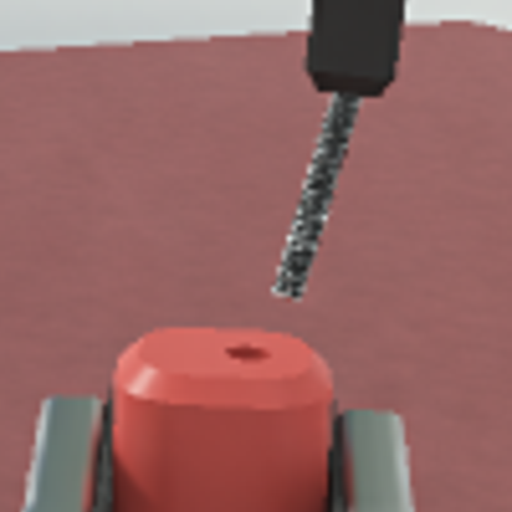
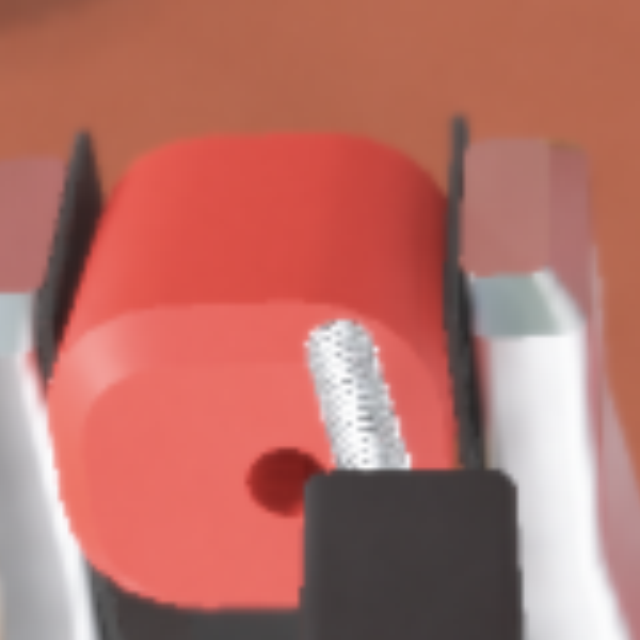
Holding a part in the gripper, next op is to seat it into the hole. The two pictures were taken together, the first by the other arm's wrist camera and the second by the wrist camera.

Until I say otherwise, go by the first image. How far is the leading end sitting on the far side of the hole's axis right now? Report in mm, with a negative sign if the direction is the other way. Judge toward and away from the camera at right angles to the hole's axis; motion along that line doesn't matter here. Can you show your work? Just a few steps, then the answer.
The first image: leading end at (286, 295), hole at (248, 353)
The second image: leading end at (338, 346), hole at (288, 482)
Let g be the gap along the axis, d the offset away from the first image's camera, and s the offset to the right in the first image
s ≈ 3.1 mm
In the first image it looks 5.3 mm out along the axis: 0.95 g + 0.31 d = 5.3
In the second image it looks -6.1 mm out along the axis: 0.6 g - 0.79 d - 0.16 s = -6.1
Solving: g = 2.6 mm, d = 9.1 mm
Answer: 9.1
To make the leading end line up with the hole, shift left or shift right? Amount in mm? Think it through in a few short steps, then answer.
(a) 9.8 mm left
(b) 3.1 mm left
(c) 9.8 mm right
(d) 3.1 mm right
Leading end at (286, 295), hole at (248, 353)
Gap along the axis ≈ 2.6 mm
Pushed straight in, it lands at (285, 323)
Its miss has a component of 35.7 px right
Scale that way ≈ 11.5 px/mm
Offset = 35.7 / 11.5 = 3.1 mm
Answer: b
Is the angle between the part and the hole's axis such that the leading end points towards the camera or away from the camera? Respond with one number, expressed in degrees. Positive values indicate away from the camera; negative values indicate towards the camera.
-2
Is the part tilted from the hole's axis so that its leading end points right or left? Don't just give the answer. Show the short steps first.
Leading end at (286, 295)
10 mm back along its center line: (318, 190)
If it were straight, that would be at (292, 186)
The difference has a component of 26.7 px right
At about 11.4 px/mm, that's 26.7 / 11.4 = 2.3 mm
Its back end leans asin(2.3 / 10) = 13° that way, so its leading end points left
Answer: Left
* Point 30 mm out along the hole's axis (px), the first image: (264, 5)
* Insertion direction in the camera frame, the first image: [-0.03, 0.98, 0.20]
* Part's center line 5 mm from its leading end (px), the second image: (356, 408)
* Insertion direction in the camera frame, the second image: [0.06, -0.41, 0.91]
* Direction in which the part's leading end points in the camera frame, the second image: [-0.17, -0.37, 0.91]
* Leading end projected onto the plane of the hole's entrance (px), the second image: (343, 313)
